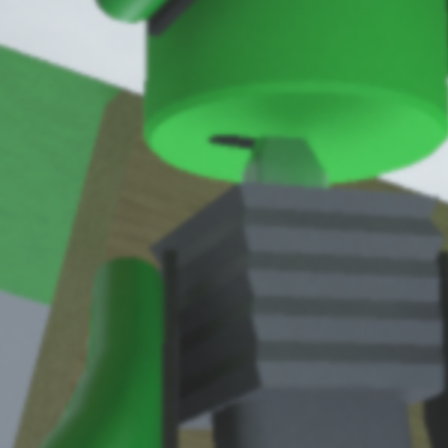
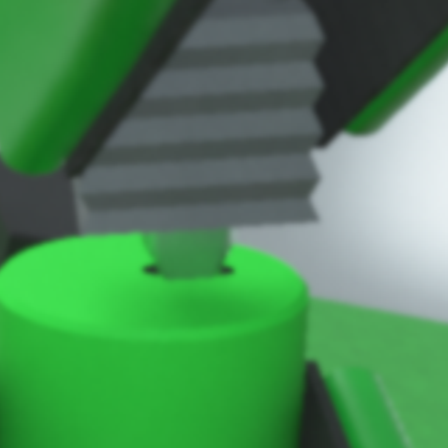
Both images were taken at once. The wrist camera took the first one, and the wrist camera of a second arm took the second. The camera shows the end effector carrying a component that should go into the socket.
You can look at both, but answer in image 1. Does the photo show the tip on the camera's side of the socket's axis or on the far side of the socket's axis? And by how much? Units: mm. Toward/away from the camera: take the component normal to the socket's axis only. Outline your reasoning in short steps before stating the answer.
Image 1: tip at [281, 140], socket at [251, 143]
Image 2: tip at [190, 275], socket at [188, 269]
Let g be the gap along the axis, d the offset away from image 1's camera, and s the offset to the right in image 1
s ≈ 2.9 mm
In image 1 it looks -0.3 mm out along the axis: 0.95 g + 0.31 d = -0.3
In image 2 it looks 0.2 mm across the axis (right is positive): -0.56 d - 0.83 s = 0.2
Solving: g = 1.2 mm, d = -4.7 mm
=> Camera's side, 4.7 mm
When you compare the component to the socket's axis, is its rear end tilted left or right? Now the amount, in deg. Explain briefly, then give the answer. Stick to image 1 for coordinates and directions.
Tip at [281, 140]
20 mm back along its center line: [302, 341]
If it were straight, that would be at [283, 343]
The difference has a component of 18.6 px right
At about 10.75 px/mm, that's 18.6 / 10.75 = 1.7 mm
Its rear end leans asin(1.7 / 20) = 5° that way, so its tip points left
=> Right, 5 degrees
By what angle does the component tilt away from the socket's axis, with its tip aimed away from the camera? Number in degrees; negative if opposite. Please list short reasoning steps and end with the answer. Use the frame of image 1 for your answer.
If it were straight, the component would be seen about 72° from end-on
It's seen about 70° from end-on
Its rear end leans 72 - 70 = 2° towards the camera, so its tip points away from the camera
=> 2
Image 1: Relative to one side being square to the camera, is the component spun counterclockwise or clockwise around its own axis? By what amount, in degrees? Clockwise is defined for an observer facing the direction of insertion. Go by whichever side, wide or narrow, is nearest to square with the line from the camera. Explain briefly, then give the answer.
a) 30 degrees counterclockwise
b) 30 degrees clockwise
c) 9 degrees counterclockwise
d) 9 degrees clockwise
Across its tip, its midline runs from [257, 138] to [304, 142]
Square to the camera, that would run from [254, 143] to [308, 137]
So it's rolled about 30° clockwise
=> b
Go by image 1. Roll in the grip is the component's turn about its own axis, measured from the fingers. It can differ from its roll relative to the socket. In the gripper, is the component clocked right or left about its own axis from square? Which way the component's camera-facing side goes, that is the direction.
Right
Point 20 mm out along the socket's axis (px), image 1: [252, 341]
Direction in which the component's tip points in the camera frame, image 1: [-0.08, -0.95, 0.29]
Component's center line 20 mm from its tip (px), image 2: [185, 68]
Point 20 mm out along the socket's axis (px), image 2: [196, 66]
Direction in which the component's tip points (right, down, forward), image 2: [0.07, 0.91, 0.40]
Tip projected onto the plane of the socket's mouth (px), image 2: [189, 287]
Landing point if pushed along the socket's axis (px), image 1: [281, 128]
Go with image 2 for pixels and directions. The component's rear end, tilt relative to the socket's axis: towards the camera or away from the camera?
Towards
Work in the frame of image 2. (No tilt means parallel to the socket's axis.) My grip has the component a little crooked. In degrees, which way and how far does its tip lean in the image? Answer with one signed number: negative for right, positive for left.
-3°
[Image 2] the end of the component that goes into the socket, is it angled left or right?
right
